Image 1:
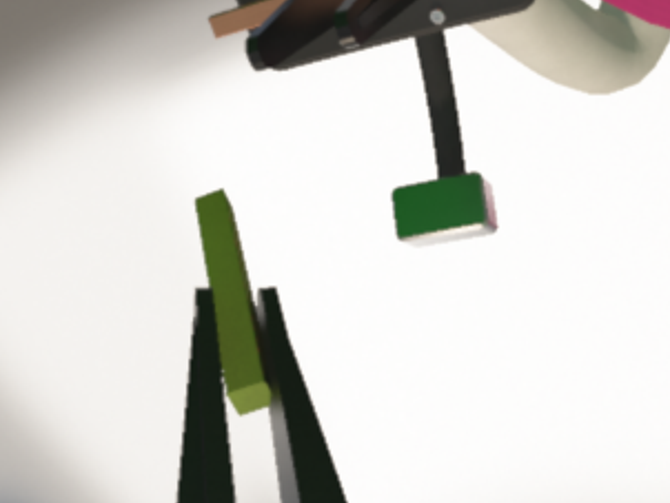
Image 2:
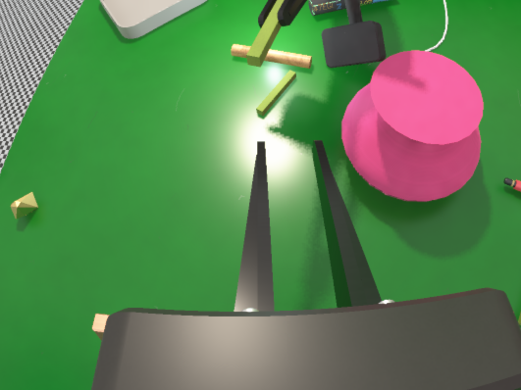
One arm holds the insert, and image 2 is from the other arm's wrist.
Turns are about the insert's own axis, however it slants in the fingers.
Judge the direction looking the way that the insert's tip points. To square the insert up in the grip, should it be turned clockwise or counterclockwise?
Clockwise
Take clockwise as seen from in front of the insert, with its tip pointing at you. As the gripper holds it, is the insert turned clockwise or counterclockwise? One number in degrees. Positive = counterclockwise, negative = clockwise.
-23.0
